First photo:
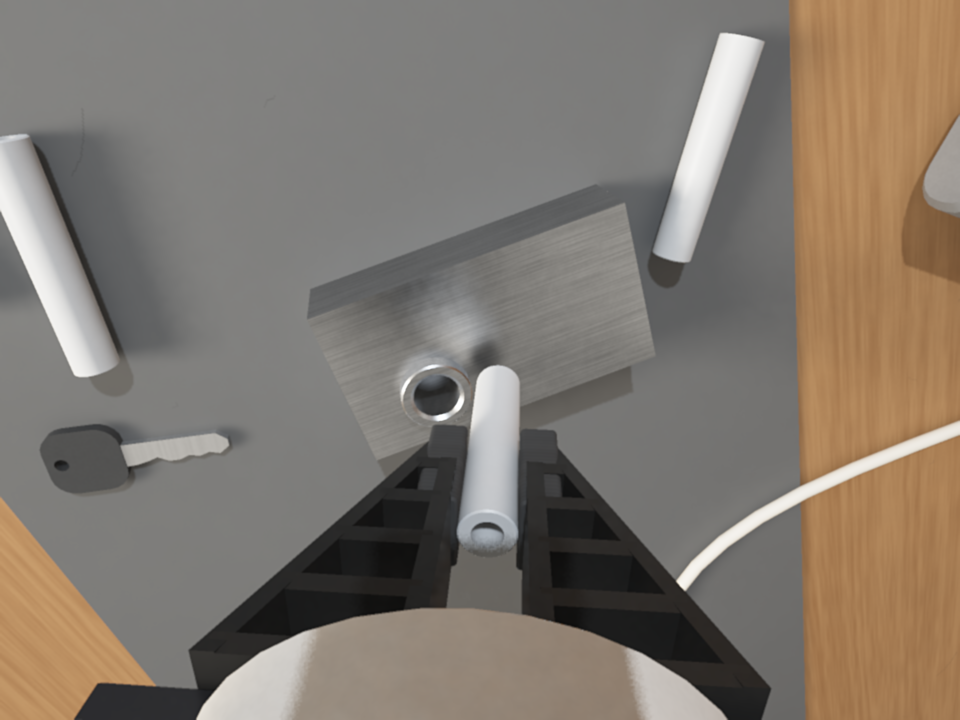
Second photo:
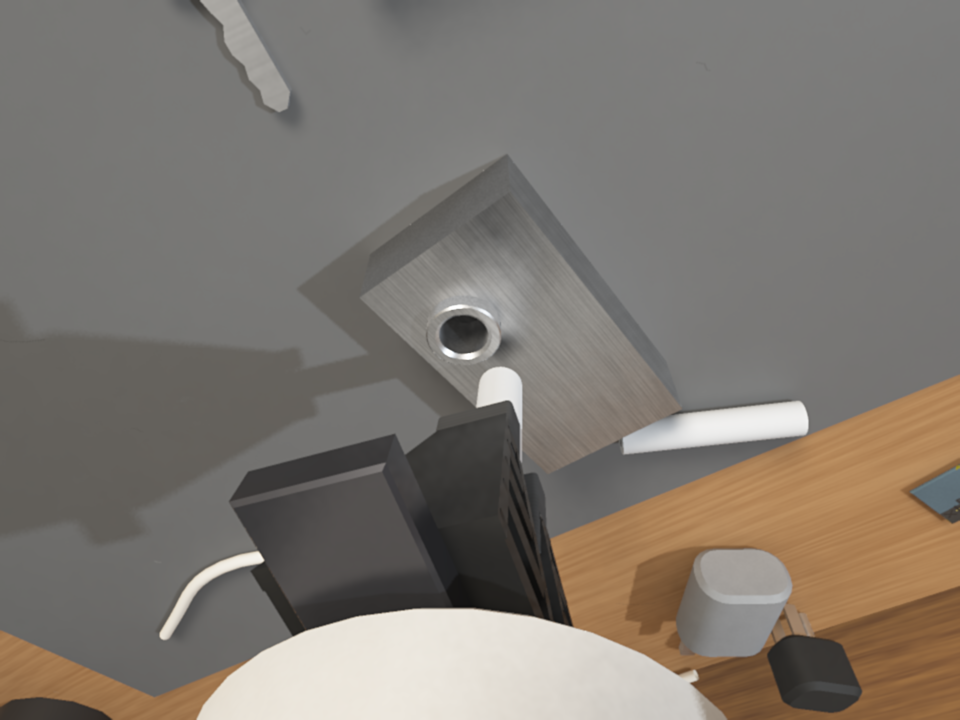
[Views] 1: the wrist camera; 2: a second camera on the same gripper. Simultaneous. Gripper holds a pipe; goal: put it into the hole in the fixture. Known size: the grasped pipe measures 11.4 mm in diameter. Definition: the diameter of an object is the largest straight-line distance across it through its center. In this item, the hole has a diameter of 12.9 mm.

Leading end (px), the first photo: (498, 384)
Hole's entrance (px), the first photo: (437, 397)
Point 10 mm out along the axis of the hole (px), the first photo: (442, 416)
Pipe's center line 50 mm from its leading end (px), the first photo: (489, 503)
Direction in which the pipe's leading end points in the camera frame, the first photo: [0.06, -0.44, 0.90]
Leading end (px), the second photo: (500, 386)
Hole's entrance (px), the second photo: (463, 337)
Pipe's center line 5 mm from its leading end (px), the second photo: (499, 395)
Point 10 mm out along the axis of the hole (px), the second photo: (462, 362)
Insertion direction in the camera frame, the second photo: [0.00, -0.64, 0.77]
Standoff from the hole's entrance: 4.0 mm
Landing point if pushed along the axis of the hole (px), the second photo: (500, 376)
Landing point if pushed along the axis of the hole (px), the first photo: (495, 377)
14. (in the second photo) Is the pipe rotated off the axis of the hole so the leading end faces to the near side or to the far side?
Far side
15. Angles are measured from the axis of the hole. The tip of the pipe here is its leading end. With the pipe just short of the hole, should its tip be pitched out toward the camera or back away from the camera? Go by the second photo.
Out toward the camera
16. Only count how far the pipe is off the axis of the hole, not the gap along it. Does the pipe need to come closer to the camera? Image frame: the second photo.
Yes.
